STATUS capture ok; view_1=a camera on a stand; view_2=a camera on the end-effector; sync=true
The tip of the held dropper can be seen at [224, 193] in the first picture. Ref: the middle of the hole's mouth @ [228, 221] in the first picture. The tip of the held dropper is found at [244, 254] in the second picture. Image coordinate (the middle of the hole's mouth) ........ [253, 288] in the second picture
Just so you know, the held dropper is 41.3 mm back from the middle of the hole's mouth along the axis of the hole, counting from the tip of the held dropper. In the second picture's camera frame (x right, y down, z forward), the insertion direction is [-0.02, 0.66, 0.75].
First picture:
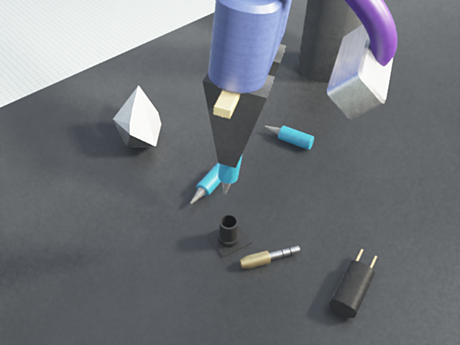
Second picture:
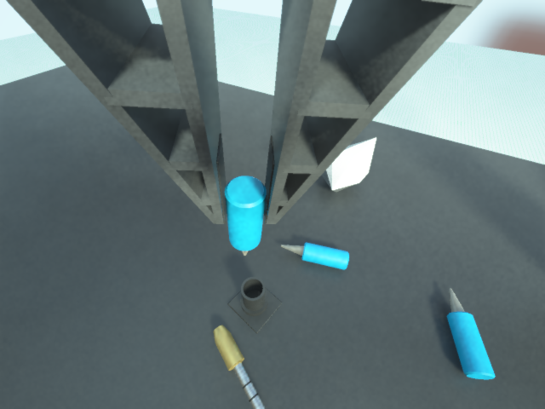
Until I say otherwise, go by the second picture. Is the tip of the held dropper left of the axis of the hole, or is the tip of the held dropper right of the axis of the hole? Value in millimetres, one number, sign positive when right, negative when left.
-2.6
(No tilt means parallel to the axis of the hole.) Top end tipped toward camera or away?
toward
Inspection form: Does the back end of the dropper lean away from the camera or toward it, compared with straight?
The back end leans 6° toward the camera.
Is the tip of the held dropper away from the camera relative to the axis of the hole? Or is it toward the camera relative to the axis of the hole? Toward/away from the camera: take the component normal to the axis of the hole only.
Away
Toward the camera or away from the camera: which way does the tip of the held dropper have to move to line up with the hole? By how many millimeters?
Toward, 3.4 mm
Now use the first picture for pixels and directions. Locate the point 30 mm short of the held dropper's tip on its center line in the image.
[229, 168]
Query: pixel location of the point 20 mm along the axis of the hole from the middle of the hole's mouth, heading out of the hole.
[229, 207]
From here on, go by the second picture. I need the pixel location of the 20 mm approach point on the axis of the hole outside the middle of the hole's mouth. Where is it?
[251, 275]
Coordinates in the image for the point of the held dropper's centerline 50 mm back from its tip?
[245, 201]
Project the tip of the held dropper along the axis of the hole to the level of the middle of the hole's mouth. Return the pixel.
[248, 284]
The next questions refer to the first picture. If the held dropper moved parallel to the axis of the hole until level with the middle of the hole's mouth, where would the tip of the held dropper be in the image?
[224, 223]
